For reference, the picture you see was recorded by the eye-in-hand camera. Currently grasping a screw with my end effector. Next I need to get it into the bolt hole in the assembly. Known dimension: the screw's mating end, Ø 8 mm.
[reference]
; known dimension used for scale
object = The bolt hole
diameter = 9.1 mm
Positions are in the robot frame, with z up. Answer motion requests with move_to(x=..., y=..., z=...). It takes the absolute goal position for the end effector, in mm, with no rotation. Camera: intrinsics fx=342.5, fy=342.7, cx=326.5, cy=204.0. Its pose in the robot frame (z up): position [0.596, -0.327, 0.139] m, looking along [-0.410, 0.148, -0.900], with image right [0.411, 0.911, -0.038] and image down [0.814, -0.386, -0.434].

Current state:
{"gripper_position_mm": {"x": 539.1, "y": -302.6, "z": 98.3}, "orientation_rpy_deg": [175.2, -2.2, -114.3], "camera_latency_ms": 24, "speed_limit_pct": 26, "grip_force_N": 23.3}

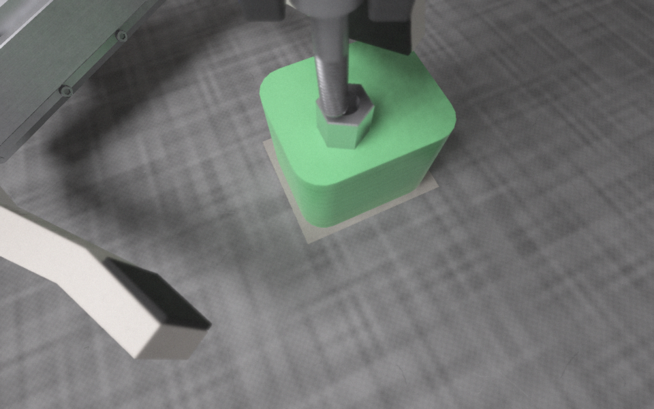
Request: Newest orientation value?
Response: [175.2, -2.2, -114.3]

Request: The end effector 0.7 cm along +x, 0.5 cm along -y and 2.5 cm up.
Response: move_to(x=546.1, y=-307.6, z=123.3)

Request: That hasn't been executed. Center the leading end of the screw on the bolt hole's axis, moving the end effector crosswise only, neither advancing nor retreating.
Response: move_to(x=536.7, y=-297.9, z=98.5)
